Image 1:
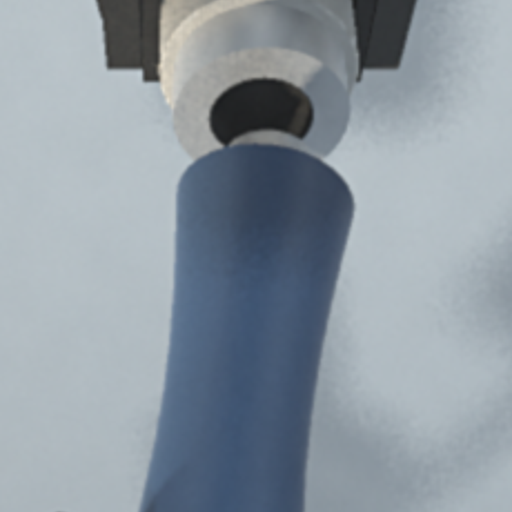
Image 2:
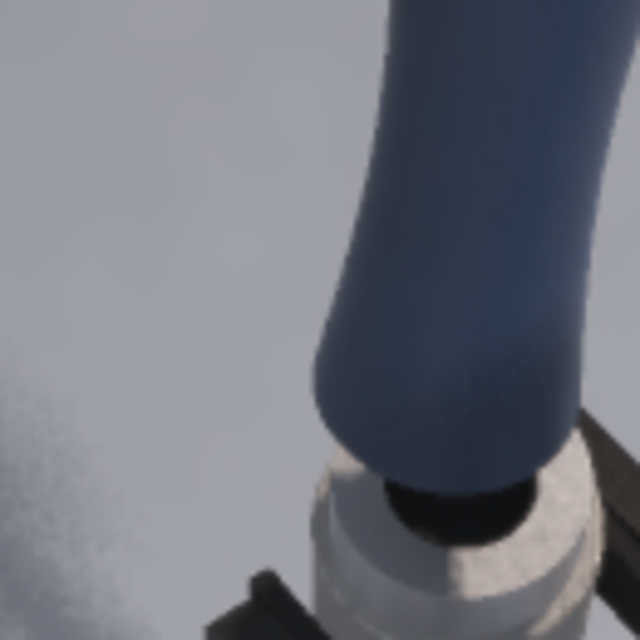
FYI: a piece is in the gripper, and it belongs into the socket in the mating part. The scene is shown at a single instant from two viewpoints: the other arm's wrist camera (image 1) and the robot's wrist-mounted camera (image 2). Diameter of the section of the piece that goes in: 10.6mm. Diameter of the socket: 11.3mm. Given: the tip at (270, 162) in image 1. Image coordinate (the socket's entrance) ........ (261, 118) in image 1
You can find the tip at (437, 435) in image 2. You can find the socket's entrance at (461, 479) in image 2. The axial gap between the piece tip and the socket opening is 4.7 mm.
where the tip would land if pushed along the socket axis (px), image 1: (268, 131)
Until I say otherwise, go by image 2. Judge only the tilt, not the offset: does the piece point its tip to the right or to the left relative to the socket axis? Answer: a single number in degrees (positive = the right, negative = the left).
-4
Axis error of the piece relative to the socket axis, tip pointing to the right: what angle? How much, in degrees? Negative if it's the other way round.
-4
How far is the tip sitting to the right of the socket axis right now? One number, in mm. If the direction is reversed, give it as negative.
-2
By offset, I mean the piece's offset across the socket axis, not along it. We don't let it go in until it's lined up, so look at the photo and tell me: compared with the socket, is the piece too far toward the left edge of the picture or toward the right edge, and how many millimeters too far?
Toward the left edge, 2 mm
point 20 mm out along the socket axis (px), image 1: (269, 257)
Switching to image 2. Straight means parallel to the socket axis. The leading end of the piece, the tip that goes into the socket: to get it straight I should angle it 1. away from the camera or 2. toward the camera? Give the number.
1
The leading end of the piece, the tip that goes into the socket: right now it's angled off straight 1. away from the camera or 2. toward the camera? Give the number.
2
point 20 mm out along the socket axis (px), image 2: (475, 337)
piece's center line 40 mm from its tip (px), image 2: (512, 27)
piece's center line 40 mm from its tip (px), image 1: (225, 491)
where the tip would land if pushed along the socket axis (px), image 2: (435, 467)
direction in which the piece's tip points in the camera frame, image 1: [0.14, -0.86, 0.48]
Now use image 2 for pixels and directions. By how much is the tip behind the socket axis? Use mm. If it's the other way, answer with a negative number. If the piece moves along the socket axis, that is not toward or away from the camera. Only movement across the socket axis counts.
1
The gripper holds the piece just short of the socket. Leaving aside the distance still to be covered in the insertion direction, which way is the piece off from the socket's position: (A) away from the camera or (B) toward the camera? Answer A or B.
A
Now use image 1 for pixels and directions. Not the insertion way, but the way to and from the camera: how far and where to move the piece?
2 mm closer to the camera
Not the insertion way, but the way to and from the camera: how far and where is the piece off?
2 mm too far from the camera
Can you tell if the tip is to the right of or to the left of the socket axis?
right
